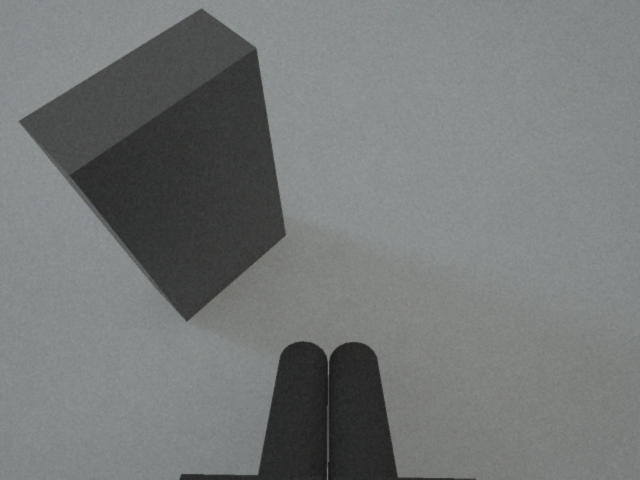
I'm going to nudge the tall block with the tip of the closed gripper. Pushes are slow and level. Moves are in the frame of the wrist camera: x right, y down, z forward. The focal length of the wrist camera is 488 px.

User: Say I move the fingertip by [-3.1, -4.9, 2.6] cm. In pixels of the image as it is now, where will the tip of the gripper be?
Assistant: [227, 195]

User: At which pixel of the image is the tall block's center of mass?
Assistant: [192, 195]

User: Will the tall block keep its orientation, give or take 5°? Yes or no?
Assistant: No
